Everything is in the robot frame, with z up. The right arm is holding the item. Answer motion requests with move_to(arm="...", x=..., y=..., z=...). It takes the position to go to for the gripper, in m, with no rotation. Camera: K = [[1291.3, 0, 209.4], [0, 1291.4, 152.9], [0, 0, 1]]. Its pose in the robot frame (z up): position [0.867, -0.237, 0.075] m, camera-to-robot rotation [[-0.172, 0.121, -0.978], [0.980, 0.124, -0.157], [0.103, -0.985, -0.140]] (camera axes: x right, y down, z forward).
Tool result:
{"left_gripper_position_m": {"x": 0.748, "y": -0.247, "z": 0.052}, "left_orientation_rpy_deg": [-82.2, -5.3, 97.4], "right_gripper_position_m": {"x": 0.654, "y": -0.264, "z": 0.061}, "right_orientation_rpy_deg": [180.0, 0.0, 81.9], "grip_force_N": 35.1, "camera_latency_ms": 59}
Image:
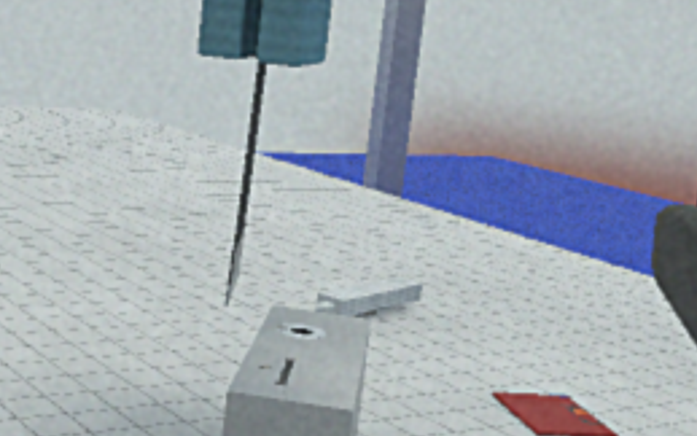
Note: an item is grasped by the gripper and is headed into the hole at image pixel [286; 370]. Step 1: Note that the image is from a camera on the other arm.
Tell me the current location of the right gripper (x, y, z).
{"x": 0.654, "y": -0.264, "z": 0.061}
